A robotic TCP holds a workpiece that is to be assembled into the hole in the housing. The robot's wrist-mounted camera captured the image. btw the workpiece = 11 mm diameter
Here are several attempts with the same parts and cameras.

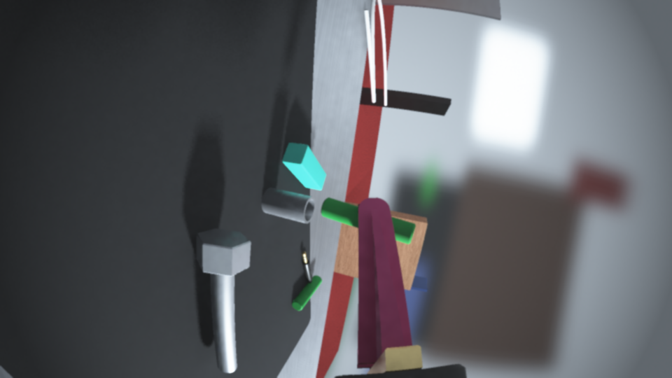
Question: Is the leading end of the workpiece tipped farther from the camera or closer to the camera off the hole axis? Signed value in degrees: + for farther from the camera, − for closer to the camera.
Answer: 3
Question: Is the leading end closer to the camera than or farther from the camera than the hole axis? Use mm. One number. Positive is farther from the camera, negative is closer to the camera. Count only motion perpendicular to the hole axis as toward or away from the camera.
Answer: -2

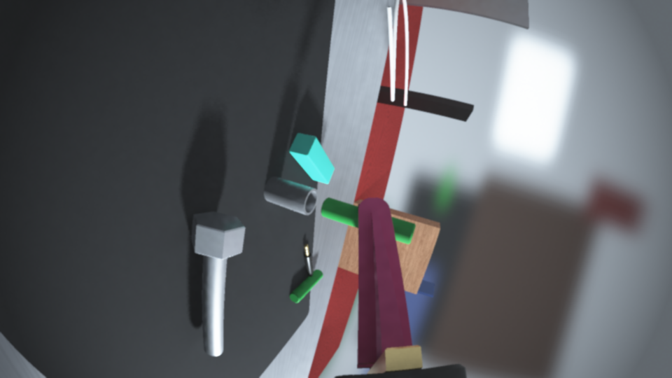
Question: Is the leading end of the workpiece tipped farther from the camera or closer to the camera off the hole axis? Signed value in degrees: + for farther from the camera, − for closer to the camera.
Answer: 0
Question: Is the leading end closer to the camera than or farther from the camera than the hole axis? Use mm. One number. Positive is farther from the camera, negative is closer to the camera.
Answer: 0

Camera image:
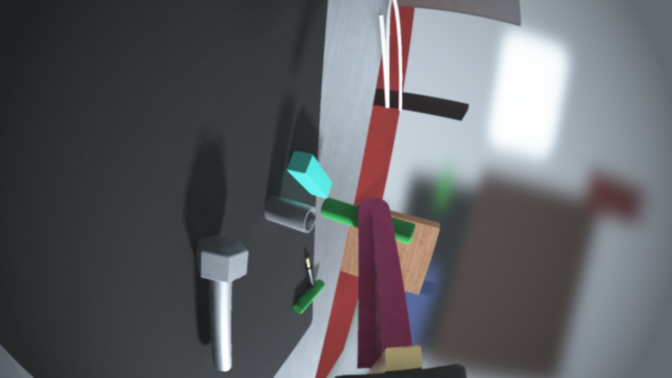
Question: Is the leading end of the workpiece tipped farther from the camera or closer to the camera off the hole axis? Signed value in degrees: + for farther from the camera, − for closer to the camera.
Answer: 0
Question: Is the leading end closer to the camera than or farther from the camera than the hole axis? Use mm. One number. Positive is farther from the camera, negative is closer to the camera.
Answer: -5

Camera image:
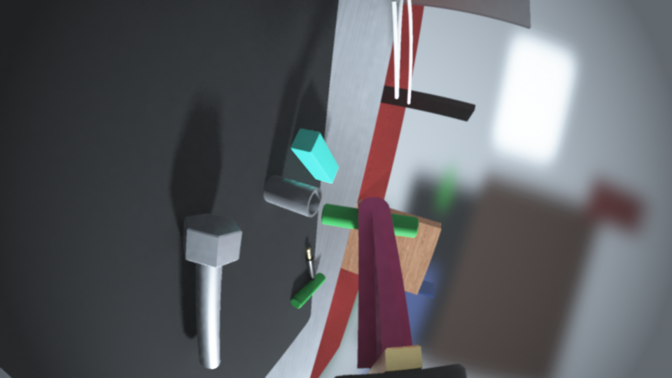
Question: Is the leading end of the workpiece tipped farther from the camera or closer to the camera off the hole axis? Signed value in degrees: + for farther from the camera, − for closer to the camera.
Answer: -13
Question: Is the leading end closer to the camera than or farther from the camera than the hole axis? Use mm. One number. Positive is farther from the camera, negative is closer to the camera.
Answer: 5

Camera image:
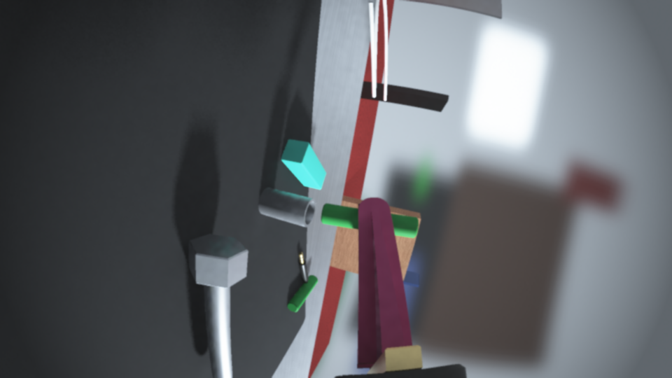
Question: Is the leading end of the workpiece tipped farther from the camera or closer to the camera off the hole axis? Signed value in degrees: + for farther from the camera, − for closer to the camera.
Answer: -6
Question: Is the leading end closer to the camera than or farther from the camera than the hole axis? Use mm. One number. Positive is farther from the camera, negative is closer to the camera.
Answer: 1

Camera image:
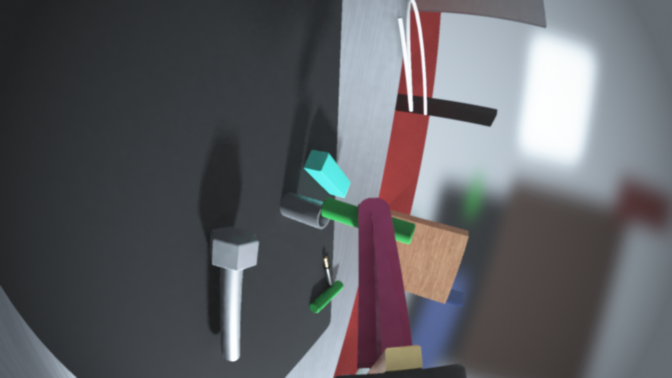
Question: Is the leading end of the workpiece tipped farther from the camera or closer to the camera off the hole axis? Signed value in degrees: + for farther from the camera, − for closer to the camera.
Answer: -7
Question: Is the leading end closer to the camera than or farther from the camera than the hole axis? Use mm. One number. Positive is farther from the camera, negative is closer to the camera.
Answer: -9

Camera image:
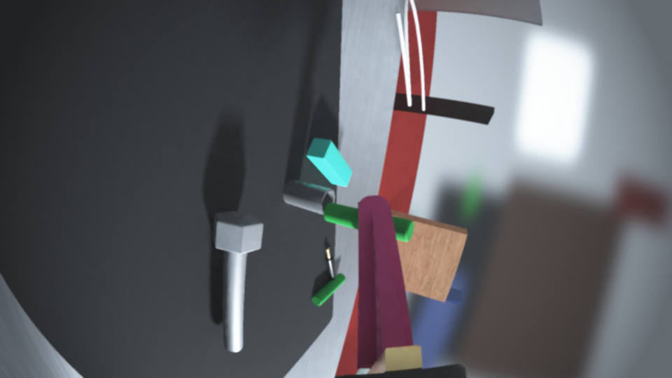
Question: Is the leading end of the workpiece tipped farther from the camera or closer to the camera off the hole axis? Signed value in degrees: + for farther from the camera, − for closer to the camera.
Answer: 9
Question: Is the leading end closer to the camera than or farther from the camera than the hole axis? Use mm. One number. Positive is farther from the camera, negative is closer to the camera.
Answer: -1

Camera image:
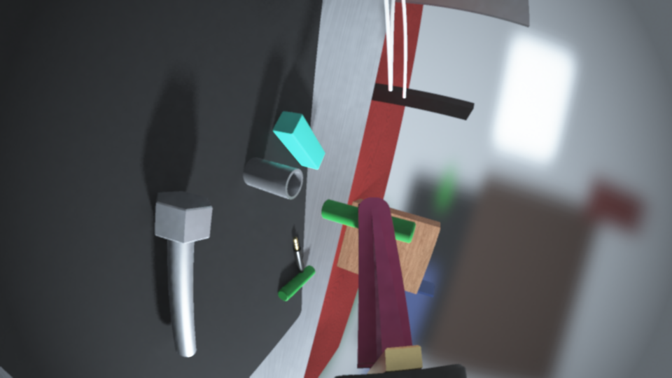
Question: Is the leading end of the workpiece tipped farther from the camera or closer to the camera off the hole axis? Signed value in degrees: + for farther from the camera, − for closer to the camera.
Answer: 2
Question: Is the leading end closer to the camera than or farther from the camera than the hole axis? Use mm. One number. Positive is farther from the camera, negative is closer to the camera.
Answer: 21
